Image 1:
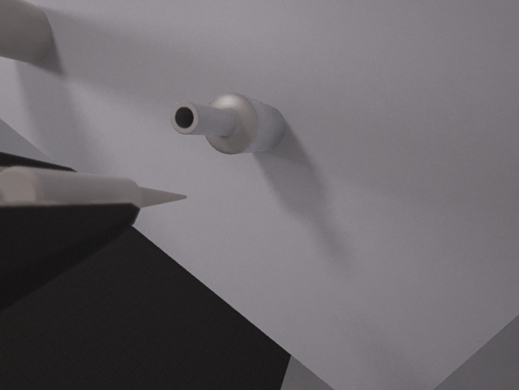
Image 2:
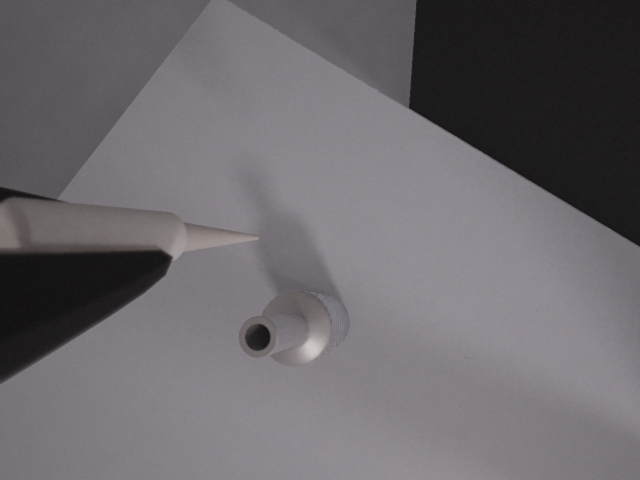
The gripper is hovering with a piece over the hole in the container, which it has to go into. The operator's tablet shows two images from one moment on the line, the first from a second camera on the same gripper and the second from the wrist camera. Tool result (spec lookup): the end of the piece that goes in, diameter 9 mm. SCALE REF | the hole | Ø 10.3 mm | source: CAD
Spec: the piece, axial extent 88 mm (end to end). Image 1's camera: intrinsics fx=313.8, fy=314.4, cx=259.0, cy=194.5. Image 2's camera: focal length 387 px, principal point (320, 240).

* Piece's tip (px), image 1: (185, 197)
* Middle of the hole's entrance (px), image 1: (184, 117)
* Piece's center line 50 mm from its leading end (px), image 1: (123, 197)
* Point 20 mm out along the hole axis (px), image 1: (159, 114)
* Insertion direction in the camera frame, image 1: [0.30, -0.16, 0.94]
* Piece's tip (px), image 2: (257, 237)
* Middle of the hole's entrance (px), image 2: (257, 337)
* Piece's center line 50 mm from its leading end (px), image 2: (166, 237)
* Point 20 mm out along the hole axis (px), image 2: (237, 342)
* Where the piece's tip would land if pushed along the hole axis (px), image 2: (262, 239)
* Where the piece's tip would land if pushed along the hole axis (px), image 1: (191, 195)

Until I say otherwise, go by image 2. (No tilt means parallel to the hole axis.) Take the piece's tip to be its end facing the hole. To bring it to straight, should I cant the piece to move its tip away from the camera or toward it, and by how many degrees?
Tip away from the camera, 7°

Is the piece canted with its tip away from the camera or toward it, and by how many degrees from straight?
Tip toward the camera, 7°

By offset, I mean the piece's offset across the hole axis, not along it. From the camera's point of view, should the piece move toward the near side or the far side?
Toward the near side.

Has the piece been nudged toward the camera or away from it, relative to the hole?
Away from it

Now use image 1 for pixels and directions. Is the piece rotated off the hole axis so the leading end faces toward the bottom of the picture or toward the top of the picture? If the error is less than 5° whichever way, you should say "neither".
Down

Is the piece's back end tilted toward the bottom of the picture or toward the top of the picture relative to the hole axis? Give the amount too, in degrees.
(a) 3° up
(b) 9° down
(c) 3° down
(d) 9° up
d
